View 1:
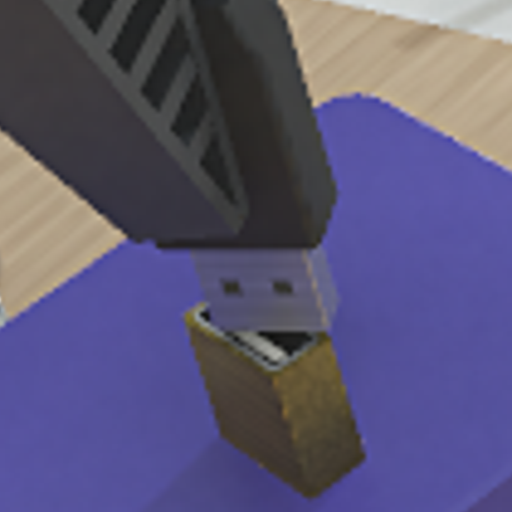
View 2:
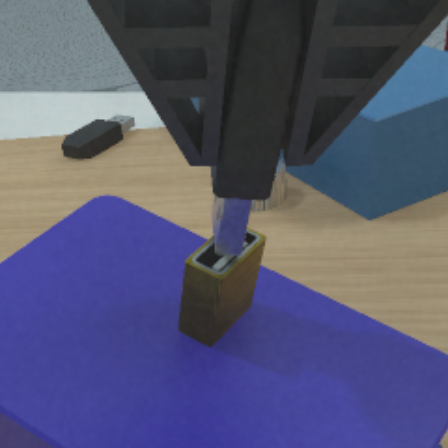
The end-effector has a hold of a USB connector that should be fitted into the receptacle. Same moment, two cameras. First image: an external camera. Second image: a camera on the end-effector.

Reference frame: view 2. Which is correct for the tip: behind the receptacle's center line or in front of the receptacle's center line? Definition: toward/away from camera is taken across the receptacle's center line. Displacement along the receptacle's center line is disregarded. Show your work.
View 2: tip at (225, 234), receptacle at (226, 248)
View 1: tip at (276, 316), receptacle at (255, 326)
Let g be the gap along the axis, d the offset away from view 2's camera, and s the offset to the right in view 2
s ≈ -0.6 mm
In view 2 it looks 2.4 mm out along the axis: 0.8 g + 0.59 d = 2.4
In view 1 it looks 0.3 mm out along the axis: 0.78 g - 0.37 d - 0.51 s = 0.3
Solving: g = 1.2 mm, d = 2.5 mm
=> Behind
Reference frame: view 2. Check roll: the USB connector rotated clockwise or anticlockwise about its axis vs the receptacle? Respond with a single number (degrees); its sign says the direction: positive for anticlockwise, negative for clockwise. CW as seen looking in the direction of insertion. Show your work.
Across its tip, its midline runs from (212, 233) to (238, 234)
Matched to the receptacle, that would run from (215, 228) to (236, 239)
So it's rolled about 36° anticlockwise
=> 36
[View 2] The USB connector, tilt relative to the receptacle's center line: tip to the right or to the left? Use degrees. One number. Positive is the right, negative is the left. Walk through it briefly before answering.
Tip at (225, 234)
30 mm back along its center line: (258, 49)
If it were straight, that would be at (255, 49)
The difference has a component of 3.0 px to the right
At about 7.28 px/mm, that's 3.0 / 7.28 = 0.4 mm
Its rear end leans asin(0.4 / 30) = 1° that way, so its tip points to the left
=> -1
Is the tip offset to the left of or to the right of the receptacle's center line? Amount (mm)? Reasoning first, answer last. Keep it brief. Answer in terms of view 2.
Tip at (225, 234), receptacle at (226, 248)
Gap along the axis ≈ 1.2 mm
Pushed straight in, it lands at (224, 239)
Its miss has a component of 3.3 px to the left
Scale that way ≈ 5.75 px/mm
Offset = 3.3 / 5.75 = 0.6 mm
=> 0.6 mm left
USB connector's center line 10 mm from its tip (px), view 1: (252, 238)
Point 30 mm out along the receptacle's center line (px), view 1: (180, 85)
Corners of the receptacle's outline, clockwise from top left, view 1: (197, 315), (236, 286), (315, 338), (275, 367)
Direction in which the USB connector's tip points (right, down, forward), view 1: [0.26, 0.85, 0.46]
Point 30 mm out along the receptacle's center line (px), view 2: (257, 66)
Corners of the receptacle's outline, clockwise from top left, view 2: (193, 260), (233, 225), (258, 237), (219, 273)
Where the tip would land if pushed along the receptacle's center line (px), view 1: (279, 325)
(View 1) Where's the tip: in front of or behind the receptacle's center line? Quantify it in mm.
1.0 mm in front
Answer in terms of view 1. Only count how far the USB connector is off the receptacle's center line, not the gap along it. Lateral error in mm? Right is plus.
2.3 mm
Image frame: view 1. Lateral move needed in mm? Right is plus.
-2.3 mm
